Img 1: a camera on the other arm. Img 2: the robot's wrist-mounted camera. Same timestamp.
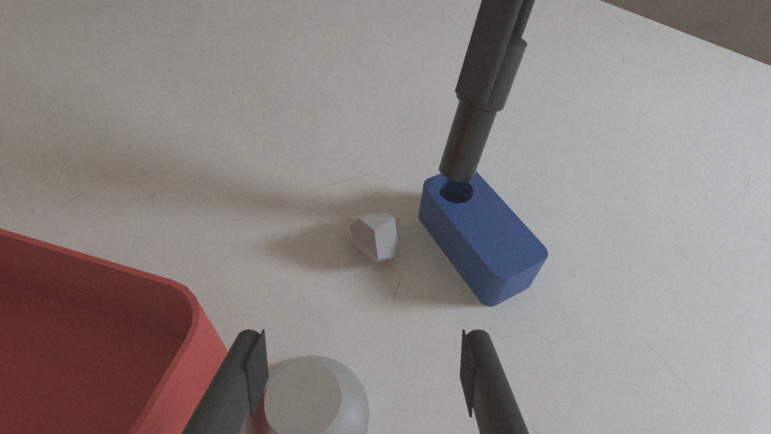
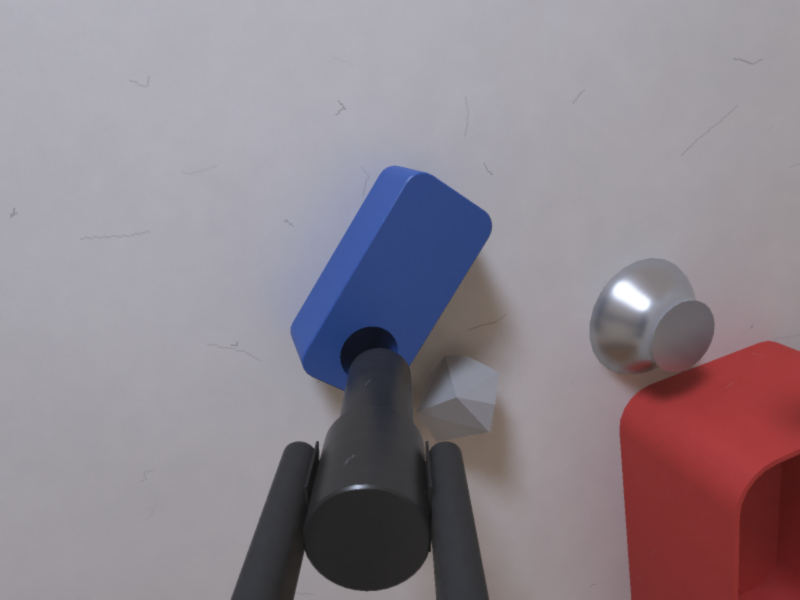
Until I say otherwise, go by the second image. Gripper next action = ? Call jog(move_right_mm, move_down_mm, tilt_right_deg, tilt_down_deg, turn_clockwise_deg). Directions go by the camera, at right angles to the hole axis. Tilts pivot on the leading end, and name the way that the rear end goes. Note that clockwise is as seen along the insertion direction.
jog(0.2, -2.6, 18, 0, 0)
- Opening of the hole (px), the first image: [455, 189]
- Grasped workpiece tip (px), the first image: [456, 172]
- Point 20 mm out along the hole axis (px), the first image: [461, 166]
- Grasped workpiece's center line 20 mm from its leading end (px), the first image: [466, 141]
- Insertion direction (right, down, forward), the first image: [-0.05, 0.62, 0.79]
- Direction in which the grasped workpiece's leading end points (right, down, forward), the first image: [-0.19, 0.79, 0.58]
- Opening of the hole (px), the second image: [369, 354]
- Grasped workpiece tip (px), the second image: [379, 377]
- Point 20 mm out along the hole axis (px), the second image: [385, 377]
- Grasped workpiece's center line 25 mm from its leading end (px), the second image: [376, 414]
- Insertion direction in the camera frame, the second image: [-0.31, -0.29, 0.91]
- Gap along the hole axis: 14 mm
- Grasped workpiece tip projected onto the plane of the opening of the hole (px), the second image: [369, 361]
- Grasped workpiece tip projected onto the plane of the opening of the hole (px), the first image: [452, 188]
